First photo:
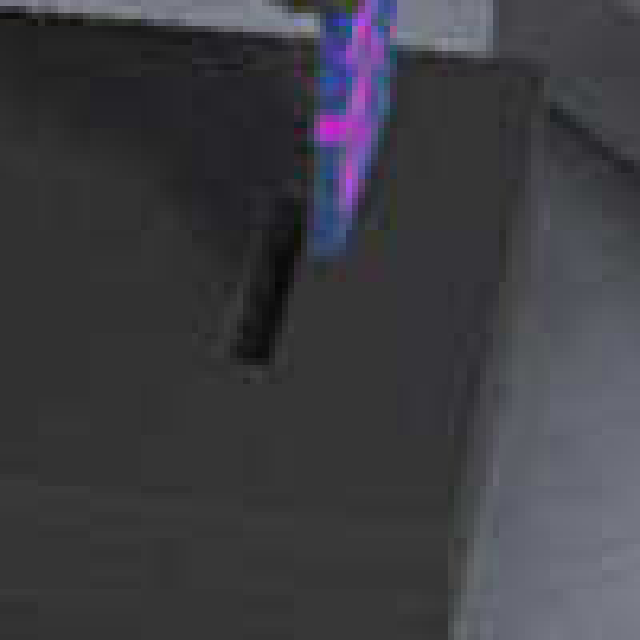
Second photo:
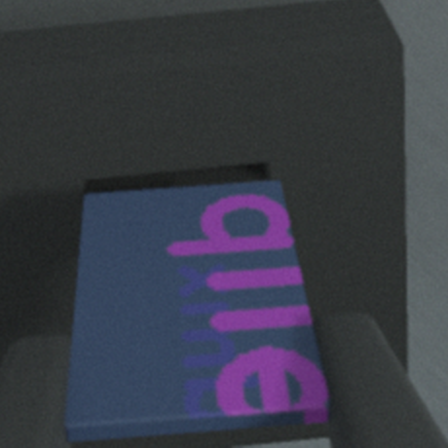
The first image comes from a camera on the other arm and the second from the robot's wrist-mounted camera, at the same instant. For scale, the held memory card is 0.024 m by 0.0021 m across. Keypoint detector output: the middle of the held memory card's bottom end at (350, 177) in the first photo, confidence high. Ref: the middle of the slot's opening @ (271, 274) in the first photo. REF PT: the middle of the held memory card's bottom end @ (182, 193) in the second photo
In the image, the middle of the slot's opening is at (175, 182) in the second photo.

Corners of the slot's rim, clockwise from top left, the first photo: (275, 191), (312, 195), (266, 362), (226, 358)
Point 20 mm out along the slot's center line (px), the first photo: (281, 40)
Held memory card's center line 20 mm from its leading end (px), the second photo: (191, 320)
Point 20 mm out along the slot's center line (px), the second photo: (181, 294)
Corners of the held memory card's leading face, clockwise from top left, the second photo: (84, 193), (279, 179), (280, 193), (86, 207)
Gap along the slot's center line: 9.7 mm
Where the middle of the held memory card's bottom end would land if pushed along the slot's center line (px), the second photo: (179, 145)
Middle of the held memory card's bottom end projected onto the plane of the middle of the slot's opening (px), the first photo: (344, 290)
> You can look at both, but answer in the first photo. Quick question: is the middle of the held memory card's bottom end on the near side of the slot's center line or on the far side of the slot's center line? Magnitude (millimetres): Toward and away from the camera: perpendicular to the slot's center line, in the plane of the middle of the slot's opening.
1.8 mm to the near side
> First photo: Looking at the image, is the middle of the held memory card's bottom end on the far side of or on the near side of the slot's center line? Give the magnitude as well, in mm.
1.8 mm to the near side
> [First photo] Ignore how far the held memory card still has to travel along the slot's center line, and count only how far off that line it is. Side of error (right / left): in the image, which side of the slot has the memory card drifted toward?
Right
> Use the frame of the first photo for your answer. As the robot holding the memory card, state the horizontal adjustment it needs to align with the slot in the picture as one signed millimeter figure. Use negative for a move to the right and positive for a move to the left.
+5.6 mm
